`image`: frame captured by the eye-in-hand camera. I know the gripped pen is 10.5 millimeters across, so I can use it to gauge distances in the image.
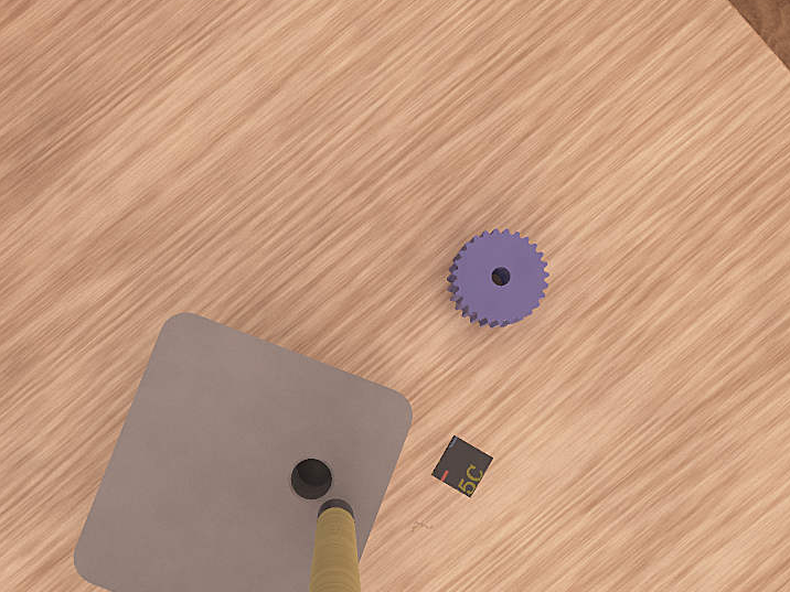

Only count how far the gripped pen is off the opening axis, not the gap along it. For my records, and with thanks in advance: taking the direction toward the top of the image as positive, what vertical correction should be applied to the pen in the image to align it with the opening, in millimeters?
+10.2 mm
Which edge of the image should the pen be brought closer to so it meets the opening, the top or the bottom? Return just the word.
top
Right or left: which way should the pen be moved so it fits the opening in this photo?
left
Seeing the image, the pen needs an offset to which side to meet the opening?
The left
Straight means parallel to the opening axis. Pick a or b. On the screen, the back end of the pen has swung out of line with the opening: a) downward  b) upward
a
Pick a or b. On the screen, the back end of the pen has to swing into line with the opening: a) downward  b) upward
b
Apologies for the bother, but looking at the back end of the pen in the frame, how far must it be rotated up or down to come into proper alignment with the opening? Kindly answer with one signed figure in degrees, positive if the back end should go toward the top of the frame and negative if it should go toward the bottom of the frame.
+4°
